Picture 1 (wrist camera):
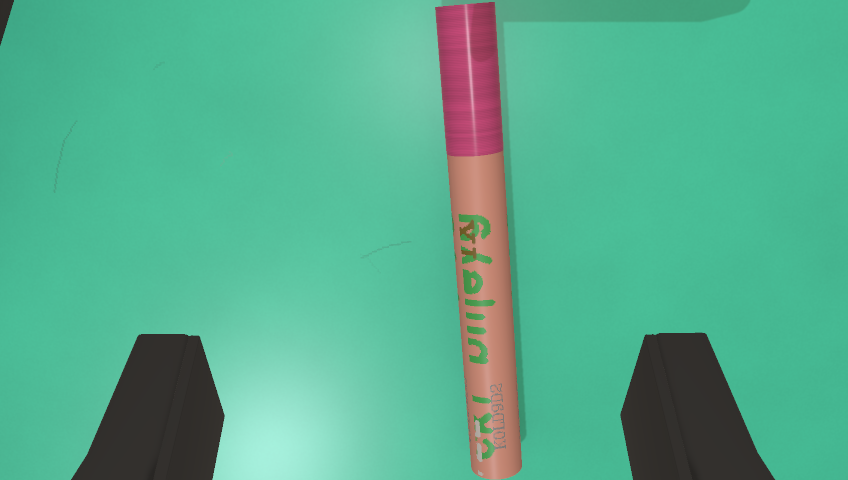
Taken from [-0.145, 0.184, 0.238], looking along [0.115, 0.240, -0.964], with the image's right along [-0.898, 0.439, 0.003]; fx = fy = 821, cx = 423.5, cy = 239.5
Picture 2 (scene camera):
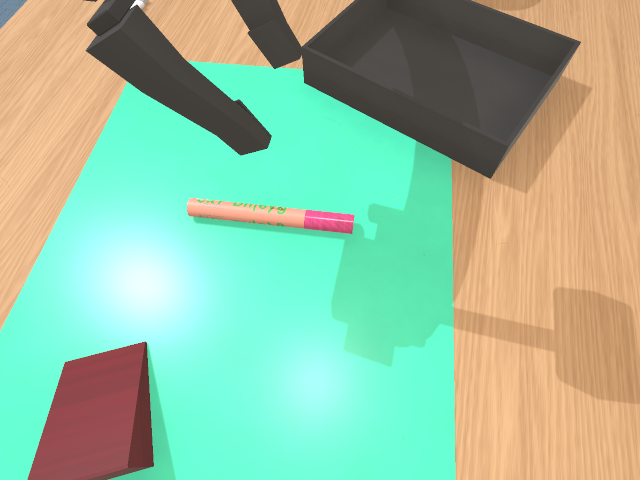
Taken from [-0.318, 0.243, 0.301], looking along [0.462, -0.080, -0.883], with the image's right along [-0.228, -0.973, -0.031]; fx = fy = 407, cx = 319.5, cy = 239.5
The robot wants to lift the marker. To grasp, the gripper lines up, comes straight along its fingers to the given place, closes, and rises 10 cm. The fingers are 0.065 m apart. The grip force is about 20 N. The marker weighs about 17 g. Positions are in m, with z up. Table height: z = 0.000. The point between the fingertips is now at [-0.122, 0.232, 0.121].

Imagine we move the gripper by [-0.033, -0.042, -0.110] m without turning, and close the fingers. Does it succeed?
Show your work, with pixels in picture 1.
Open fingertips: [343, 22] and [586, 21]
Their height above the table: 0.011 m
Way in: clear.
The fingers overlap it by 0.012 m from their tips.
Width at the pads: 0.016 m
Once gripped, the pads press on it about 5° from head-on.
Weight: about 17 g
Center of mass: [481, 251]
The pads can hold that.
Answer: Yes.

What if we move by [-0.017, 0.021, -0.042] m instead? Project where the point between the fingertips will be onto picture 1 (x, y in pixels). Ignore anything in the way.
[539, 342]

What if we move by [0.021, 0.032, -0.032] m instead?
[399, 479]

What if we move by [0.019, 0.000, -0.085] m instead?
[355, 266]

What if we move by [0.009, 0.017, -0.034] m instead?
[421, 390]

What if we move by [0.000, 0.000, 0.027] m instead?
[422, 468]

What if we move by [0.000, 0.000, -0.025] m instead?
[422, 318]
